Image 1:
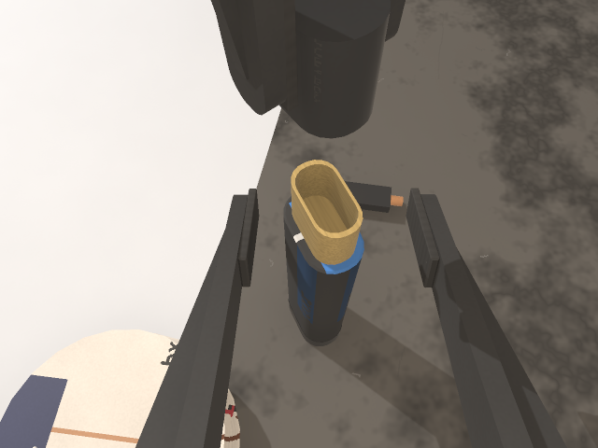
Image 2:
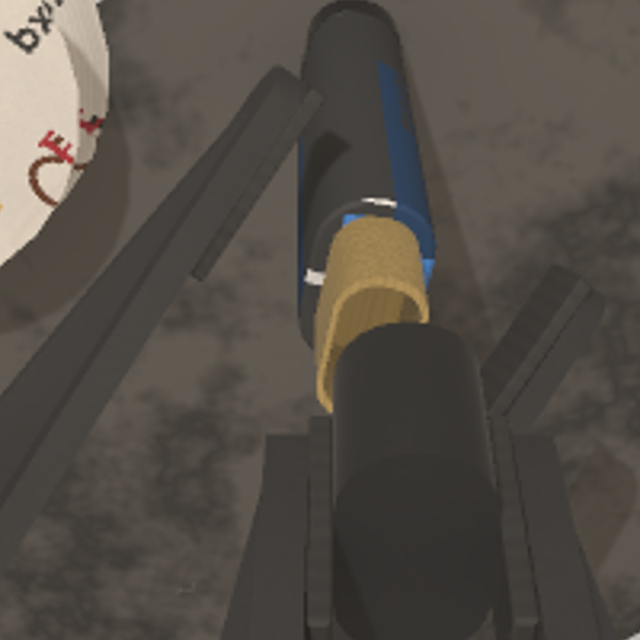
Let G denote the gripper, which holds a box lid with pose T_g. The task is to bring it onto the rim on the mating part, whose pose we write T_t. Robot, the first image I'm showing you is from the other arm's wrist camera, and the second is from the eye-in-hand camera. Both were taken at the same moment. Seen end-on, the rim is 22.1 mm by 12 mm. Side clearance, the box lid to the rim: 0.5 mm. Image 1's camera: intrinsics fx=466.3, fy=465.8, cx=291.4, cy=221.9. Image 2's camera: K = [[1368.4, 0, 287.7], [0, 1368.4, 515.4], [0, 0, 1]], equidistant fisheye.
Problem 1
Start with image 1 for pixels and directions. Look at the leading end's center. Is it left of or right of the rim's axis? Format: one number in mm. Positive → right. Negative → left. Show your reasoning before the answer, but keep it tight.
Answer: Leading end at (313, 89), rim at (326, 197)
Gap along the axis ≈ 26.7 mm
Pushed straight on, it lands at (310, 167)
Its miss has a component of 17.1 px left
Scale that way ≈ 4.17 px/mm
Offset = 17.1 / 4.17 = 4.1 mm
So: -4.1
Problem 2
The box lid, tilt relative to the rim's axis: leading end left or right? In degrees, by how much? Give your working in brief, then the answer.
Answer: Leading end at (313, 89)
10 mm back along its center line: (314, 49)
If it were straight, that would be at (315, 48)
The difference has a component of 1.1 px left
At about 5.72 px/mm, that's 1.1 / 5.72 = 0.2 mm
Its tail end leans asin(0.2 / 10) = 1° that way, so its leading end points right
So: 1° right
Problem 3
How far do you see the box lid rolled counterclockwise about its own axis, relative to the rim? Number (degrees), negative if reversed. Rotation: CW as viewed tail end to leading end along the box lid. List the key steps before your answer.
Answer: Across its leading end, its midline runs from (281, 108) to (344, 70)
Matched to the rim, that would run from (277, 103) to (349, 75)
So it's rolled about 11° counterclockwise
So: 11
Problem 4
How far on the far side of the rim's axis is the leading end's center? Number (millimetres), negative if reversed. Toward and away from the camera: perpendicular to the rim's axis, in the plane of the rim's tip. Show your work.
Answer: Image 1: leading end at (313, 89), rim at (326, 197)
Image 2: leading end at (405, 421), rim at (371, 352)
Let g be the gap along the axis, d the offset away from image 1's camera, and s the offset to the right in image 1
s ≈ -4.1 mm
In image 1 it looks 20.6 mm out along the axis: 0.51 g + 0.86 d + 0.03 s = 20.6
In image 2 it looks 7.7 mm out along the axis: 0.56 g - 0.58 d + 0.59 s = 7.7
Solving: g = 26.7 mm, d = 8.3 mm
So: 8.3
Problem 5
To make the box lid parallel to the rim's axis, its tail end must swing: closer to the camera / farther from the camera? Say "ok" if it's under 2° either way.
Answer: ok
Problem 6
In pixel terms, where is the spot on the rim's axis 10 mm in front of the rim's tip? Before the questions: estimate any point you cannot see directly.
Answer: (328, 173)
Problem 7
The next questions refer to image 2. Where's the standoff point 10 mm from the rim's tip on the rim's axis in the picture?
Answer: (375, 398)
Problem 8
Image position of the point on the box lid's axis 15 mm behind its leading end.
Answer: (411, 511)
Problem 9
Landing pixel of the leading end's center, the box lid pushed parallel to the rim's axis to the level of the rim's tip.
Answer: (391, 292)
